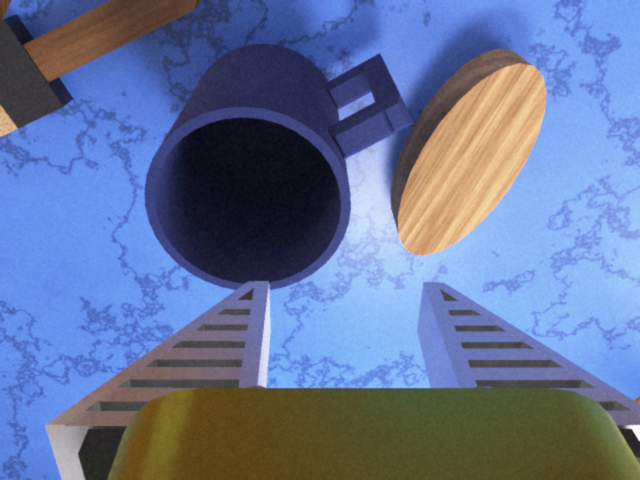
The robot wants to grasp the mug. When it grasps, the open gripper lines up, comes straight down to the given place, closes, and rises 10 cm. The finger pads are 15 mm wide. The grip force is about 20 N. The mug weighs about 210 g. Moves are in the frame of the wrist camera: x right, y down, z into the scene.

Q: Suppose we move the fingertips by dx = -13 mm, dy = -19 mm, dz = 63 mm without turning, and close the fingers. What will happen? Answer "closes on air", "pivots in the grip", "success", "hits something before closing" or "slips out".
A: closes on air

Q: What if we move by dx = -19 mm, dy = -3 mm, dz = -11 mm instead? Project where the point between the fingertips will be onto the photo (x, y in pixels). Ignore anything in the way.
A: (265, 300)
